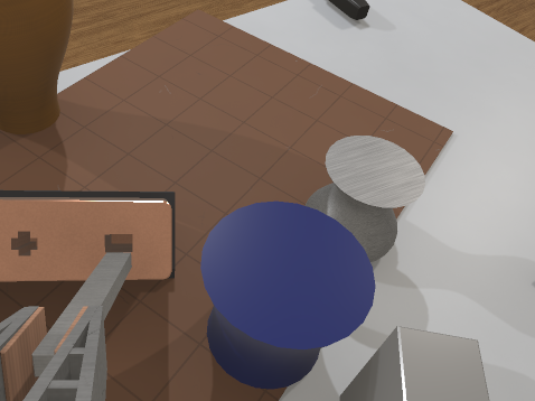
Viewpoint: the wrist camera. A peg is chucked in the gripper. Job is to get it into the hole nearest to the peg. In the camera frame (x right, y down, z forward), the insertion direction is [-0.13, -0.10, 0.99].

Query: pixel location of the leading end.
(119, 259)
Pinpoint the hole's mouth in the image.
(118, 243)
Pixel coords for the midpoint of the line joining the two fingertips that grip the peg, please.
(66, 338)
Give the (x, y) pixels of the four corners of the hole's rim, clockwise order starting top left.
(104, 234), (132, 234), (132, 252), (104, 252)
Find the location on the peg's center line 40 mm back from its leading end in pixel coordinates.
(92, 302)
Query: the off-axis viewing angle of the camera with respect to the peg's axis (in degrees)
20 deg
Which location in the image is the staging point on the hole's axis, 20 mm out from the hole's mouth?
(114, 250)
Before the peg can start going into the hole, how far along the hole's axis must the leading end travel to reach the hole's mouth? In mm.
Can't tell exactly from nearly end-on: probably 0 to 11 mm. A side view would help.
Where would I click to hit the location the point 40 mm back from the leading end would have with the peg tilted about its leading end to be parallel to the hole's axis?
(108, 280)
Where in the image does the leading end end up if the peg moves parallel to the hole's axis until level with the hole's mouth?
(119, 258)
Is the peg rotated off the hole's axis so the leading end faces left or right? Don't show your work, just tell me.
right
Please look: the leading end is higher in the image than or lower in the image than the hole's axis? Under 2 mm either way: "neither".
lower
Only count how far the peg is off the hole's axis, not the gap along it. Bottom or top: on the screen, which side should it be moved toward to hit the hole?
top
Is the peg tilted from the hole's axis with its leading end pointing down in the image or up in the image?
up
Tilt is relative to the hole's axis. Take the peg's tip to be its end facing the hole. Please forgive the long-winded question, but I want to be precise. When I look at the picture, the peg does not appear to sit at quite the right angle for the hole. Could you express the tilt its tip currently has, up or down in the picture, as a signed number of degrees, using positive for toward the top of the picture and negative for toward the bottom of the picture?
+9°
